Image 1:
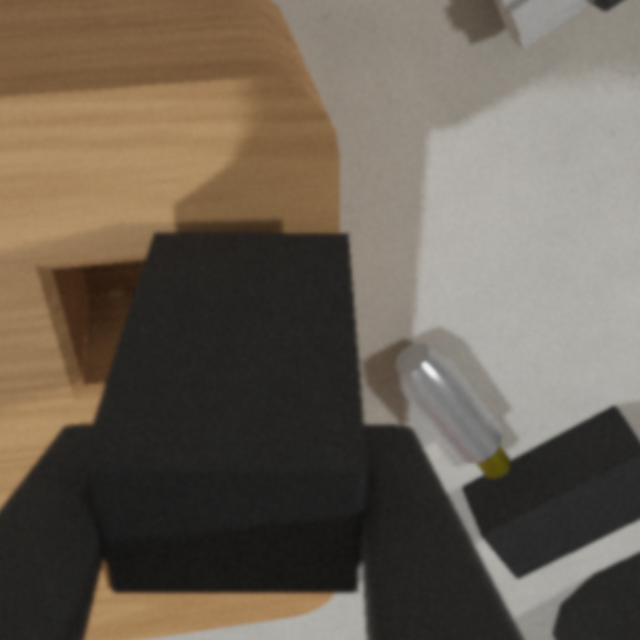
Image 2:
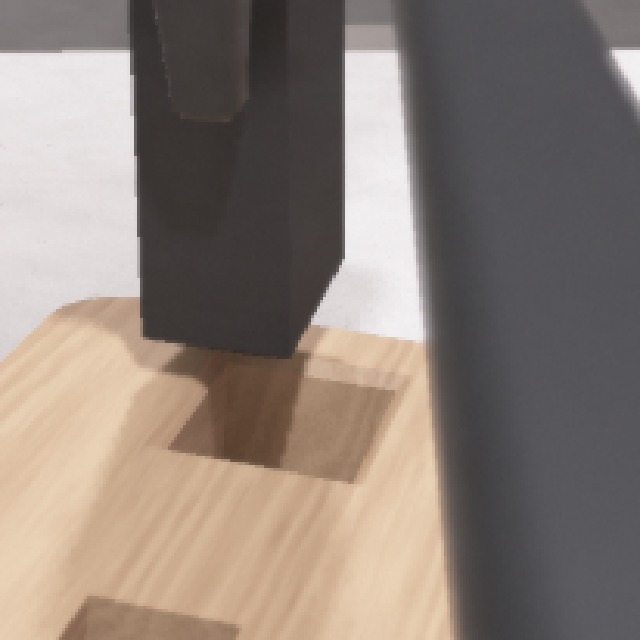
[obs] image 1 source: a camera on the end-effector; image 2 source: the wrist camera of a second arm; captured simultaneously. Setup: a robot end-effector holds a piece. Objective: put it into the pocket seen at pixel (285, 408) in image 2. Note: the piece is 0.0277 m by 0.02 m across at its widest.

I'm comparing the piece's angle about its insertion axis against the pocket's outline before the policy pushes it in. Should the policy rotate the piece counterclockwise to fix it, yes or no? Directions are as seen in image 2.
Yes.
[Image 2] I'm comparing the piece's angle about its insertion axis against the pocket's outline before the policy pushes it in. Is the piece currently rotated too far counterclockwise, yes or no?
No.
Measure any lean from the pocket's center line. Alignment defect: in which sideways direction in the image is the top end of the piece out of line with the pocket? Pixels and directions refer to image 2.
Left
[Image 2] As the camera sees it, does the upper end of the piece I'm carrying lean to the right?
No
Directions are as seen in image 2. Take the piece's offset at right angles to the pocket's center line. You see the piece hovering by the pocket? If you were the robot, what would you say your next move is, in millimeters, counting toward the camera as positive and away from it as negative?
+16.6 mm
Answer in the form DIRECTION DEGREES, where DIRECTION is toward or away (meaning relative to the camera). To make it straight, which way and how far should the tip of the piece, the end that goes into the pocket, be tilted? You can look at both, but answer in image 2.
toward 8
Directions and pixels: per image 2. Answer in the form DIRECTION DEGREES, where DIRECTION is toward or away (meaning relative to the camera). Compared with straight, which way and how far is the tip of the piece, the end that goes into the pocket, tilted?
away 8
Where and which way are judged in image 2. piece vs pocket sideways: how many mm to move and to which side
6.1 mm, right
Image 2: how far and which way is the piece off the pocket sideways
6.1 mm left
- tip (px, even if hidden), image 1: [254, 291]
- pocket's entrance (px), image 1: [163, 326]
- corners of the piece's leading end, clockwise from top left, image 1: [161, 234], [343, 235], [339, 342], [174, 341]
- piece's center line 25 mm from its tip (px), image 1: [244, 389]
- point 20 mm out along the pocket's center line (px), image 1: [167, 404]
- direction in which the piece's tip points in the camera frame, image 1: [-0.01, -0.65, 0.76]
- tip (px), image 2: [247, 301]
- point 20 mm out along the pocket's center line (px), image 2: [298, 255]
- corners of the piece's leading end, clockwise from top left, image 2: [211, 249], [337, 265], [286, 359], [149, 340]
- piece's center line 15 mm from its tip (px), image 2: [245, 198]
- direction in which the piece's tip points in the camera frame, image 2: [0.02, 0.95, 0.30]
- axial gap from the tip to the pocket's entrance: 7.3 mm
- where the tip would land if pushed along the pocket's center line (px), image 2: [243, 353]
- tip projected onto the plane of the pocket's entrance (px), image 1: [249, 266]
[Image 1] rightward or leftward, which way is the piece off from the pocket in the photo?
rightward
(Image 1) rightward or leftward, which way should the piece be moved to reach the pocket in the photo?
leftward
